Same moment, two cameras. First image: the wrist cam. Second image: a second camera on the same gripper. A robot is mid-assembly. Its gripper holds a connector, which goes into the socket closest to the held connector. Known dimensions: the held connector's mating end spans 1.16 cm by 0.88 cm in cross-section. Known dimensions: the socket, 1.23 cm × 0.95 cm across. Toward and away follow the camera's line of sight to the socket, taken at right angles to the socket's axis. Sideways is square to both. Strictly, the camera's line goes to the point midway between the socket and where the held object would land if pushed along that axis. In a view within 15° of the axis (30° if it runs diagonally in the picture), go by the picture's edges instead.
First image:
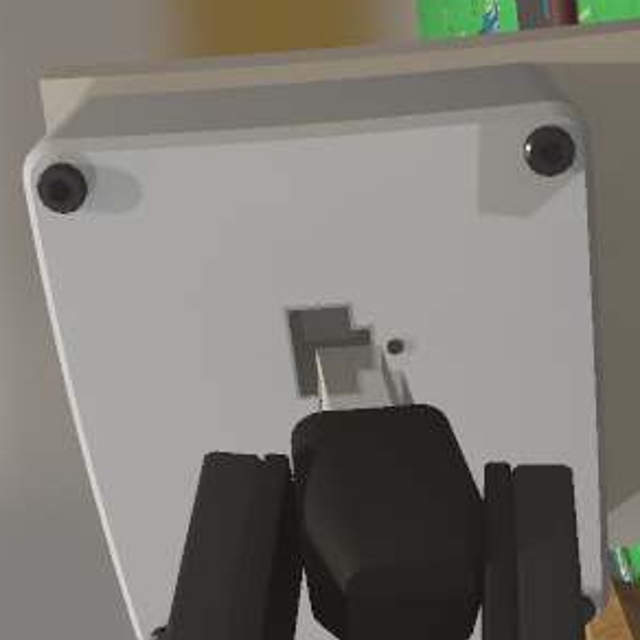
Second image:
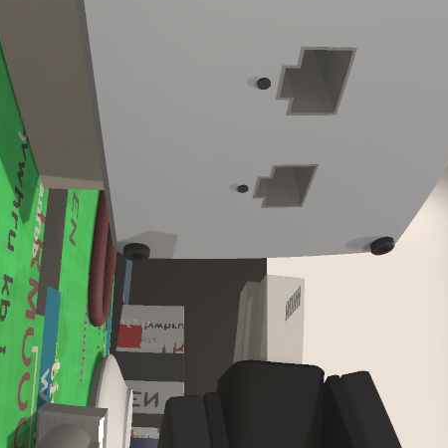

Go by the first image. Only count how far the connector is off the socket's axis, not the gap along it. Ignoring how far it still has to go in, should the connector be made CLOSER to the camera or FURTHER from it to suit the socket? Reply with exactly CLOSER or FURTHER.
FURTHER
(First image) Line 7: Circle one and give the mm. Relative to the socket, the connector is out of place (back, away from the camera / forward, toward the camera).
Forward, toward the camera, 5.2 mm
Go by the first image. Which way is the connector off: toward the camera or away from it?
Toward the camera, 5.2 mm.
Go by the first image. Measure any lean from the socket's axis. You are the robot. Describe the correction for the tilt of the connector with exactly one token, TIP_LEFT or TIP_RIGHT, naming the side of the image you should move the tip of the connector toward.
TIP_RIGHT
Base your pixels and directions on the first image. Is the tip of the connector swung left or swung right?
It's swung left.
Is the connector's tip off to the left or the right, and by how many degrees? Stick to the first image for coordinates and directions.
The left, 7°
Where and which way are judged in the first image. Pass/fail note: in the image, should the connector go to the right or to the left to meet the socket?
To the left
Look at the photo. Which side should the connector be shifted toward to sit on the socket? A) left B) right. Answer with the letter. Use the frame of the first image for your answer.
A
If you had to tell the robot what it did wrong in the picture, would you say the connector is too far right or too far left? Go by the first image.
I'd say it's too far right.
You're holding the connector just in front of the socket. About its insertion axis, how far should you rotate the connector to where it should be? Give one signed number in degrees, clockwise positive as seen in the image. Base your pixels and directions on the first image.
-5°
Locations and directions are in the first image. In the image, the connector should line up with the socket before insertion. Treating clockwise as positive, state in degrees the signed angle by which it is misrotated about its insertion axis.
+5°
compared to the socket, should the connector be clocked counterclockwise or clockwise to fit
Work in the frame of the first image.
counterclockwise
